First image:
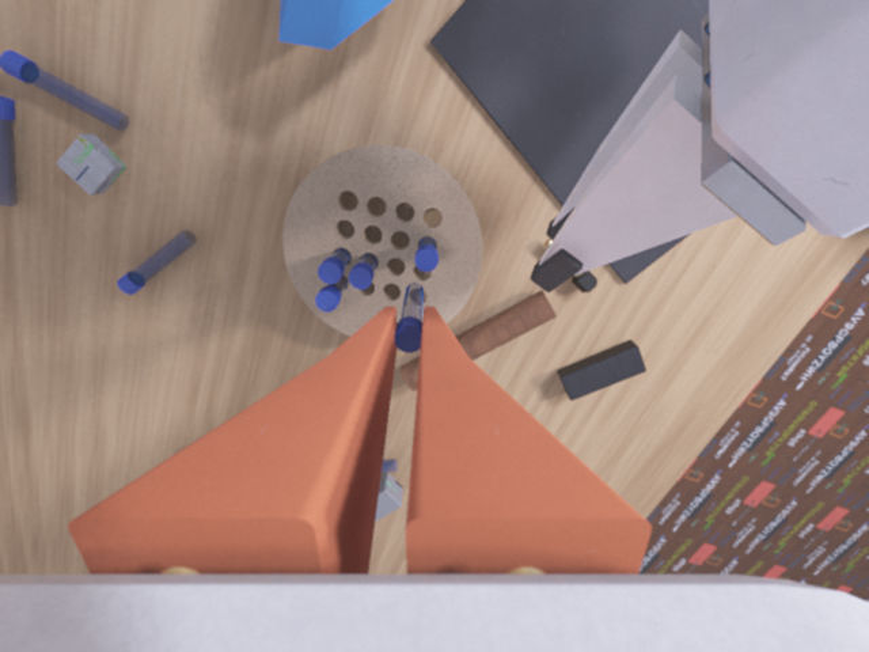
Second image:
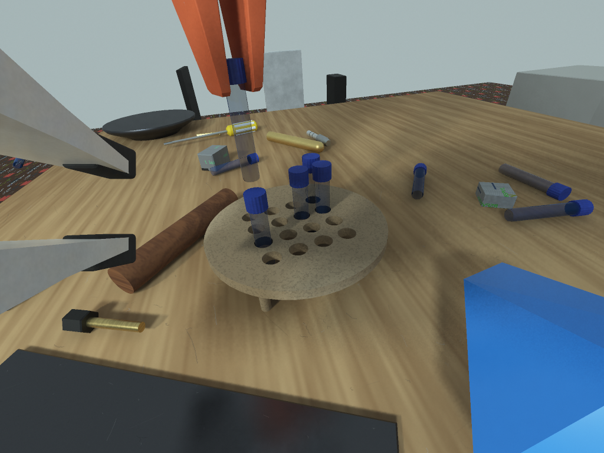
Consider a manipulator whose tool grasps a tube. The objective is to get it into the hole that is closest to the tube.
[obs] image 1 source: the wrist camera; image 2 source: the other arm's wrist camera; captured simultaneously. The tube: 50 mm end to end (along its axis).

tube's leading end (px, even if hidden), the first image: [414, 290]
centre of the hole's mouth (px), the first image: [422, 272]
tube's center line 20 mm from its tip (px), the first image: [412, 307]
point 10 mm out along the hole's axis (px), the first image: [421, 277]
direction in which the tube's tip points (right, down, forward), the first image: [0.00, -0.41, 0.91]
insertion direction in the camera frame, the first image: [0.00, -0.41, 0.91]
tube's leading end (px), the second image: [251, 178]
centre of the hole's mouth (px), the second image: [256, 228]
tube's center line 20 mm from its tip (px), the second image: [244, 137]
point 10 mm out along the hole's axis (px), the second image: [253, 212]
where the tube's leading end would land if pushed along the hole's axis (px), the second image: [260, 226]
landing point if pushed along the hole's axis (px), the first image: [417, 272]
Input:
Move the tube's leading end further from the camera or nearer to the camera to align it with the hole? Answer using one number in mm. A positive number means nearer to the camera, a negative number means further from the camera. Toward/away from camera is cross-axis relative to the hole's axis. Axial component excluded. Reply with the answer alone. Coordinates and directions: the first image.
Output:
0.7
